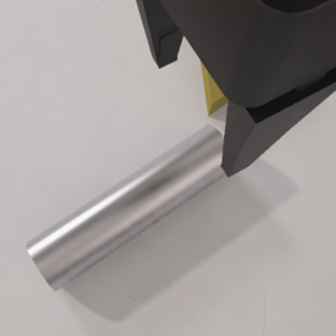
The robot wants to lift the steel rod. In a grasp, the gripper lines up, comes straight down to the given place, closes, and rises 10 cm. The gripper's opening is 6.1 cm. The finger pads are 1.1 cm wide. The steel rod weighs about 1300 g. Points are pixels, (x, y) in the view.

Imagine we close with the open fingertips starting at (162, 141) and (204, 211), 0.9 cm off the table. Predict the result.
It swings in the fingers, since they grip too far from its center of mass.
